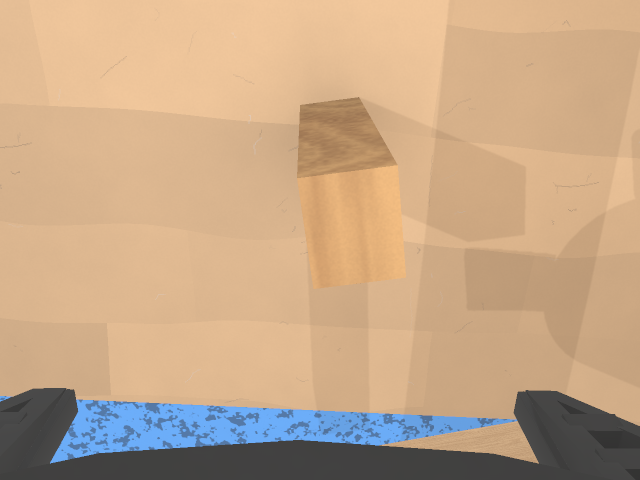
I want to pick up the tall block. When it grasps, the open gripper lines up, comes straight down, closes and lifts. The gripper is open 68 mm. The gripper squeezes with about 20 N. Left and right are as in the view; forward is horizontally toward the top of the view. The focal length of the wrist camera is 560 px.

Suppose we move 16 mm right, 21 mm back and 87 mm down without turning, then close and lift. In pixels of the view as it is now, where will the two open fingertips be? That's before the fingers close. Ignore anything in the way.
[245, 271] and [460, 273]

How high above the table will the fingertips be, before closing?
78 mm

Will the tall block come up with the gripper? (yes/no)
no

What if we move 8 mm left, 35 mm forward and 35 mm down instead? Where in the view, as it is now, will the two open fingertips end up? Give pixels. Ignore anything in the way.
[72, 123] and [437, 130]

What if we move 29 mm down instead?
[130, 305] and [466, 309]

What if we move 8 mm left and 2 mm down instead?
[33, 389] and [464, 391]
